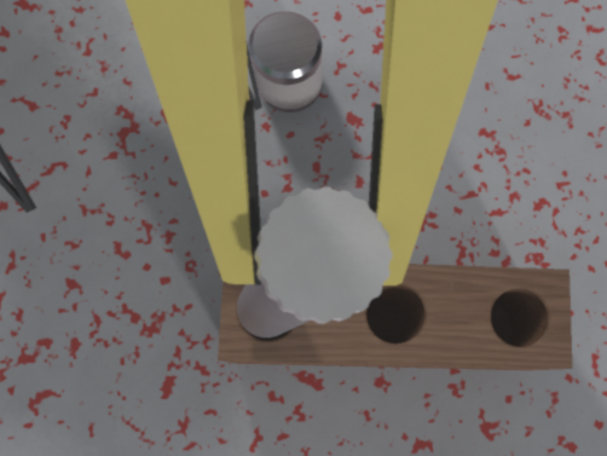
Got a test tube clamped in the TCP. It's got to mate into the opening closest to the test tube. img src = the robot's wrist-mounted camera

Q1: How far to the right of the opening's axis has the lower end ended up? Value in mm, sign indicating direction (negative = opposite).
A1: 0

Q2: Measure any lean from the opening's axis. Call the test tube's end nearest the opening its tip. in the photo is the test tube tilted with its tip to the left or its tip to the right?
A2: left

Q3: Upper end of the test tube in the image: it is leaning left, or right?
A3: right

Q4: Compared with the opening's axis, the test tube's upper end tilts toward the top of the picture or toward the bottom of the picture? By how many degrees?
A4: Down, 0.5°

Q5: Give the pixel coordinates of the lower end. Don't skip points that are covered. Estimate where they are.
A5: [266, 307]

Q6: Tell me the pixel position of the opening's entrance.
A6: [268, 310]

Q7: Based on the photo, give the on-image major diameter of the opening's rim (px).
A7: 61 px

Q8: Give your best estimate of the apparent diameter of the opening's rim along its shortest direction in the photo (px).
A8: 59 px

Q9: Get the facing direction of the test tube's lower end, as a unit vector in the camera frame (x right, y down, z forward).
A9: [-0.25, 0.19, 0.95]

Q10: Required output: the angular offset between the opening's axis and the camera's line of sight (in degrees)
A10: 7.0°

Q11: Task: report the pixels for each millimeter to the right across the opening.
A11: 2.8

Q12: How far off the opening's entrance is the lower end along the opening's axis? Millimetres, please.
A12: Can't tell exactly when looking along the axis: about 0 to 17 mm. A look from the side would settle it.

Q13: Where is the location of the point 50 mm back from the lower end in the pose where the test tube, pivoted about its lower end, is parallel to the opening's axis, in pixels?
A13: [252, 290]

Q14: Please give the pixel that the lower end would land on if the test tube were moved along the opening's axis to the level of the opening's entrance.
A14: [268, 309]
